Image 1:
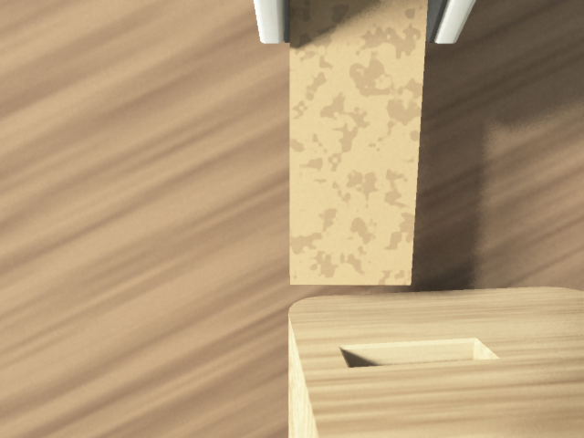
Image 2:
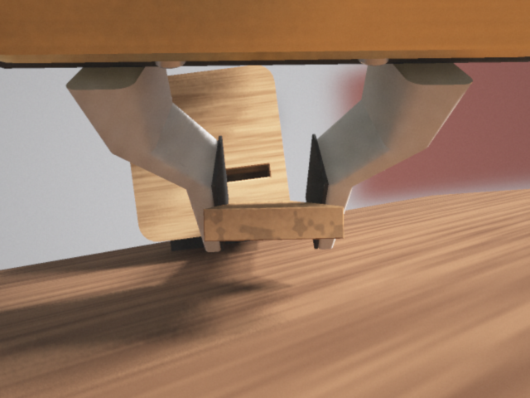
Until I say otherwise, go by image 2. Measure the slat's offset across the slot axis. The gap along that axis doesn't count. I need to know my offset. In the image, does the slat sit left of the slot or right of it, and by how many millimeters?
Right of it, 10.8 mm
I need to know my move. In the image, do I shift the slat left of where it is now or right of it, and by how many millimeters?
Left of it, 10.8 mm
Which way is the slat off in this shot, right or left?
It's off to the right.
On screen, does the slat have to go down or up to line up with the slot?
Up
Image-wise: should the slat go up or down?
Up
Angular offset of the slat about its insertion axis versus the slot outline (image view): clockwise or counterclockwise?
clockwise
